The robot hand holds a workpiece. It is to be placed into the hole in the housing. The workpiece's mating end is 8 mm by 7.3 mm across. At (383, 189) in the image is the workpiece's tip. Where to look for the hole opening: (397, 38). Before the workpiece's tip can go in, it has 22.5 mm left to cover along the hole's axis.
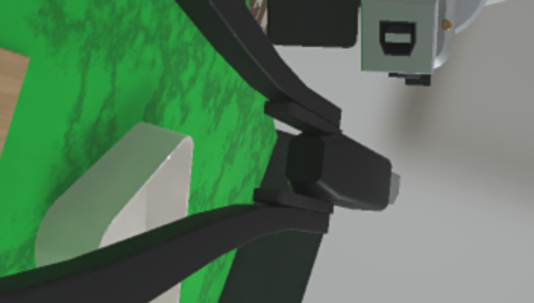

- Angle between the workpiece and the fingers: 0°
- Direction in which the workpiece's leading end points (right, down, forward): [0.27, 0.14, 0.95]
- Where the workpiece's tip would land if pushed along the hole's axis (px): (393, 154)

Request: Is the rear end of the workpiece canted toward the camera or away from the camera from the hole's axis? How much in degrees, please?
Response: Toward, 28°

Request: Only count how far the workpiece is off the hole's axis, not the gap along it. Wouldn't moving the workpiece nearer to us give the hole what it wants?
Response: Yes

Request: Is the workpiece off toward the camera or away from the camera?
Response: away from the camera

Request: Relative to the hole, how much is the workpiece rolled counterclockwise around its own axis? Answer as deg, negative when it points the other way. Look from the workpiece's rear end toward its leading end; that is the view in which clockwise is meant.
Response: +3
